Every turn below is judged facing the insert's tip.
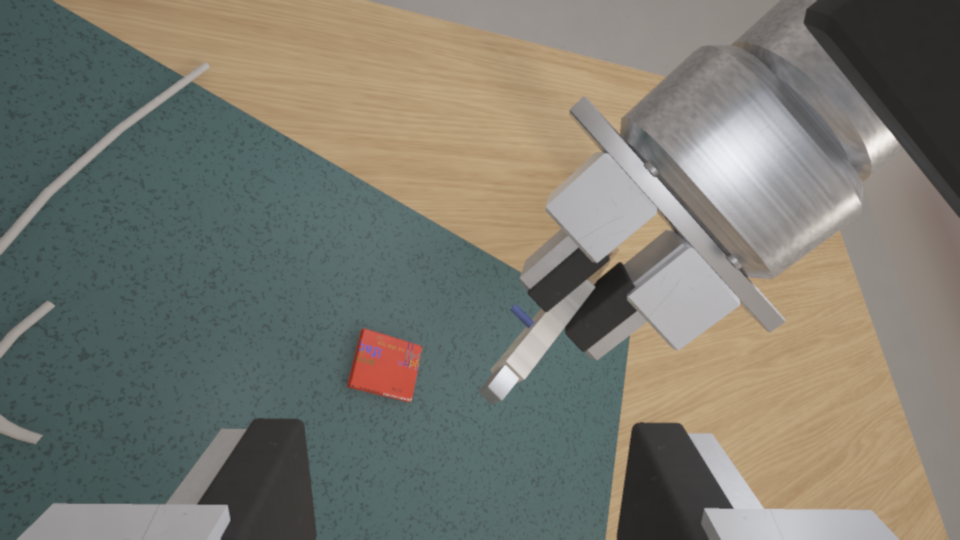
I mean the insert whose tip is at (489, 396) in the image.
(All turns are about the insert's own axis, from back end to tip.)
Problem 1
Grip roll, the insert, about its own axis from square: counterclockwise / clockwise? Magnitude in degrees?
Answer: Counterclockwise, 5°
